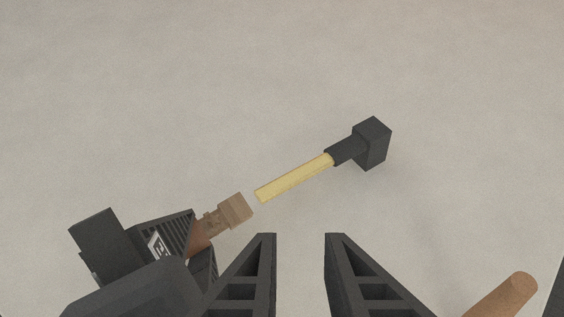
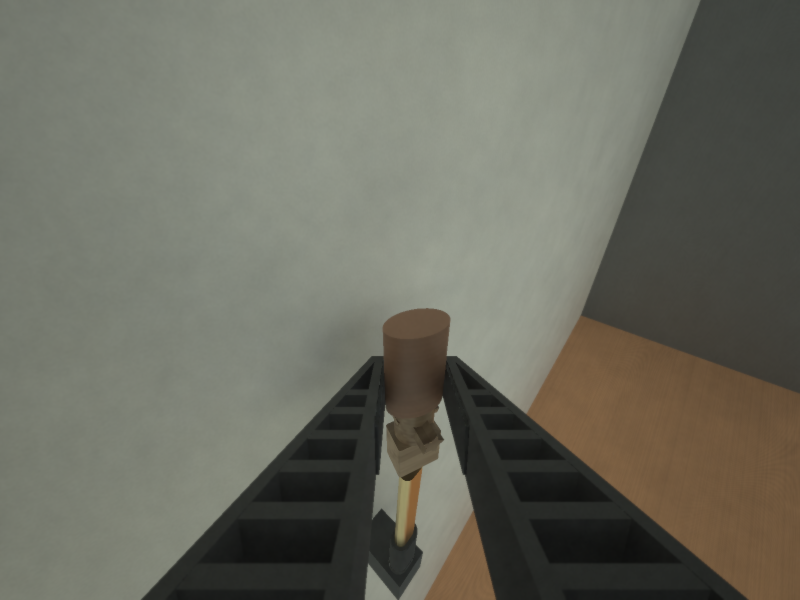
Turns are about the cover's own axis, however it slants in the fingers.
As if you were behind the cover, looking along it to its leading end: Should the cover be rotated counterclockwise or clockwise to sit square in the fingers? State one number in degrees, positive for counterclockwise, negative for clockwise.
-25.8

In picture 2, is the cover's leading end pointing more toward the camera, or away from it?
away
